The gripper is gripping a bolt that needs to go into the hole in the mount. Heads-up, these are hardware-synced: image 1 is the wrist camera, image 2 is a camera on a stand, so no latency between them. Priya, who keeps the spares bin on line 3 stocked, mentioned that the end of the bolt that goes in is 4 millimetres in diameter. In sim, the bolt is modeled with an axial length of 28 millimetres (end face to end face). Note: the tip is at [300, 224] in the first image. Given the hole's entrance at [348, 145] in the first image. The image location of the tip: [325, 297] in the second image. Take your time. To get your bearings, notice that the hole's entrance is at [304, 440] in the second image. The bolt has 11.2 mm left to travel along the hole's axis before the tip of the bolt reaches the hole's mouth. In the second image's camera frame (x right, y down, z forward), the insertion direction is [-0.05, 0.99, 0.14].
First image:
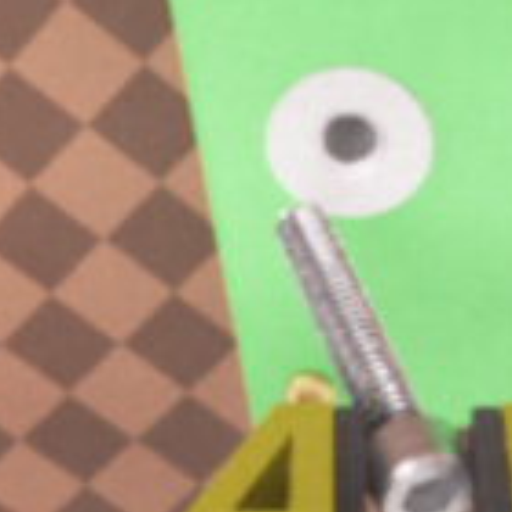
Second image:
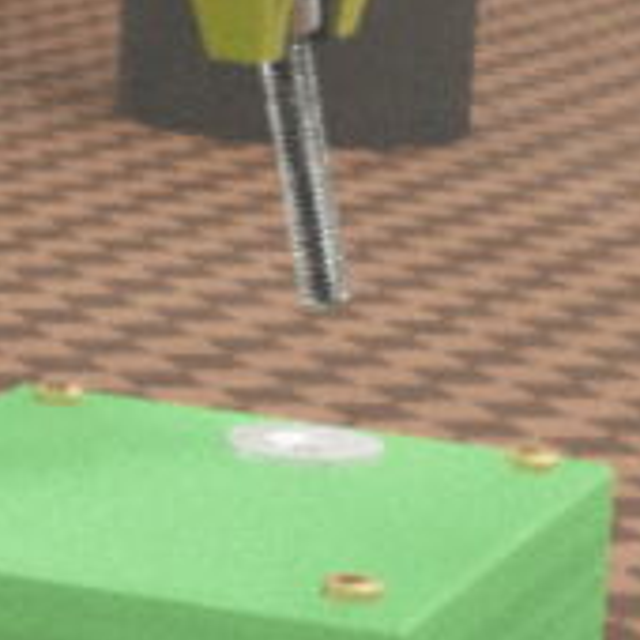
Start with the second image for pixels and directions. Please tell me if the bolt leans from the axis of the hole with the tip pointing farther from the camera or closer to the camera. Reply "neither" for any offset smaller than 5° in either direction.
Farther
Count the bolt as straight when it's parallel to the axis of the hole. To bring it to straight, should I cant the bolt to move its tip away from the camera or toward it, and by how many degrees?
Tip toward the camera, 16°
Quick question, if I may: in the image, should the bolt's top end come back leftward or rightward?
It should come back 12° rightward.
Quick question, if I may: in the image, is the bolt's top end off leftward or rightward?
It is off 12° leftward.
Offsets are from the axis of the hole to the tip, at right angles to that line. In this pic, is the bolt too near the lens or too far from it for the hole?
Too far
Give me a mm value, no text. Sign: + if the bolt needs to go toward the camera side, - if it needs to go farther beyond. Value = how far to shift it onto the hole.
3
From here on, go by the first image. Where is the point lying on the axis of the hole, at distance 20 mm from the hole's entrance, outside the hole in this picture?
[333, 293]
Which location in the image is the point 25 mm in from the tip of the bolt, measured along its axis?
[413, 464]
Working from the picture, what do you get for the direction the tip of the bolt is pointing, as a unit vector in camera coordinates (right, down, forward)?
[-0.28, -0.61, 0.74]
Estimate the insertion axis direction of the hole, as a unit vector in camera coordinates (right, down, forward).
[0.06, -0.58, 0.82]
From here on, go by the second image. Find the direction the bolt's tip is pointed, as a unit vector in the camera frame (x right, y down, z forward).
[0.19, 0.91, 0.38]
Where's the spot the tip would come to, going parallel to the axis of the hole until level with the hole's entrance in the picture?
[316, 434]
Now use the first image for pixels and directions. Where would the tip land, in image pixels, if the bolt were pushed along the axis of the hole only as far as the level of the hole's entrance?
[311, 147]
